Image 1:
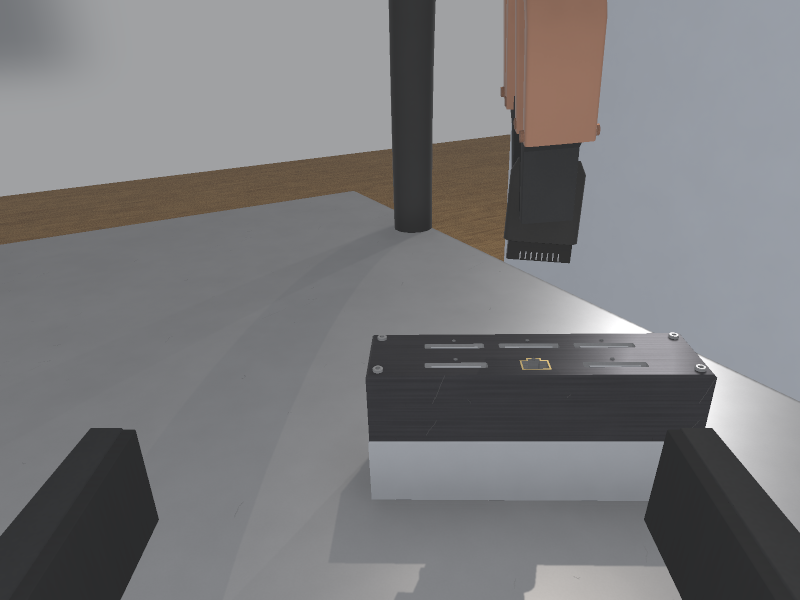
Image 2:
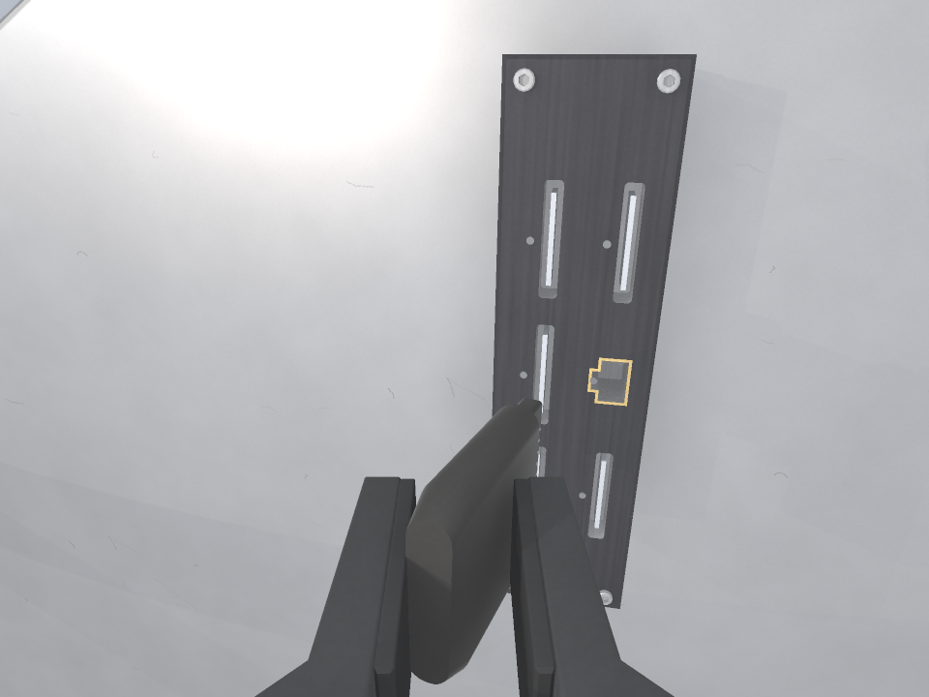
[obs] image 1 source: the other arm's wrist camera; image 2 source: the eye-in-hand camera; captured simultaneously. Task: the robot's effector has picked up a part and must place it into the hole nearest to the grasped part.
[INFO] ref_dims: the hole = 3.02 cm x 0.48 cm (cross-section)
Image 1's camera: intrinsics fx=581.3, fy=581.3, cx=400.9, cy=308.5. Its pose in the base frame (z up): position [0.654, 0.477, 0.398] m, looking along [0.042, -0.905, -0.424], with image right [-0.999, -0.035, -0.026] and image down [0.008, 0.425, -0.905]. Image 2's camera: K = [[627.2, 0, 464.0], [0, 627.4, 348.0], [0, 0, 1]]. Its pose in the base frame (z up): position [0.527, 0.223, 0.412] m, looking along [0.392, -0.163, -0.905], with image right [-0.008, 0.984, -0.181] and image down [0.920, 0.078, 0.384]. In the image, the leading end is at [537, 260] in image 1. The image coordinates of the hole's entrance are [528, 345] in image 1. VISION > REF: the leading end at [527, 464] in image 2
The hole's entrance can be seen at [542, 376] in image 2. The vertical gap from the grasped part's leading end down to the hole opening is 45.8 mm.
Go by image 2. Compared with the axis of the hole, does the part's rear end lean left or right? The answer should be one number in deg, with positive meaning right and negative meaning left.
-14
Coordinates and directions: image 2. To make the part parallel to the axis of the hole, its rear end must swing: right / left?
Right
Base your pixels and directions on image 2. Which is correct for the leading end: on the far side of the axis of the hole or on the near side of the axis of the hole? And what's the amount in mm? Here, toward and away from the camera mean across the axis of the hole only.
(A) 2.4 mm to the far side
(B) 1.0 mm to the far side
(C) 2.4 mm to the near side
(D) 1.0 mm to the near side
D
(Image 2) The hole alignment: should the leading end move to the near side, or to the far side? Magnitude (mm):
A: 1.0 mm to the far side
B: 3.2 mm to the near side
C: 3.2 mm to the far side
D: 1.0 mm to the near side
A
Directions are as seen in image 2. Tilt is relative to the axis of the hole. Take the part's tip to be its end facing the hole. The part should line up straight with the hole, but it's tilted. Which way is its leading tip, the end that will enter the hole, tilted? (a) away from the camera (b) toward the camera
a
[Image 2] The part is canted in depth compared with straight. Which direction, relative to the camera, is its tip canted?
Away from the camera
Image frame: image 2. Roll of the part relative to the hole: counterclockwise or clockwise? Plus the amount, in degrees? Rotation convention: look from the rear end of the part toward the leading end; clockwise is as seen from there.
0°
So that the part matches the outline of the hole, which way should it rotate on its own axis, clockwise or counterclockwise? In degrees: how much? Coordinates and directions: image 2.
0°
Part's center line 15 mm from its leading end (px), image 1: [541, 228]
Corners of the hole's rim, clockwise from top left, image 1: [498, 343], [558, 343], [560, 347], [499, 348]
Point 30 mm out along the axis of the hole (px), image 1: [533, 291]
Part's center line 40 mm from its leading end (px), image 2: [447, 578]
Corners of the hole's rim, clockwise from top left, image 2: [536, 324], [554, 325], [547, 424], [531, 423]
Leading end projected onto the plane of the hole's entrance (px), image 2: [542, 372]
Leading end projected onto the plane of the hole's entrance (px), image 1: [530, 345]
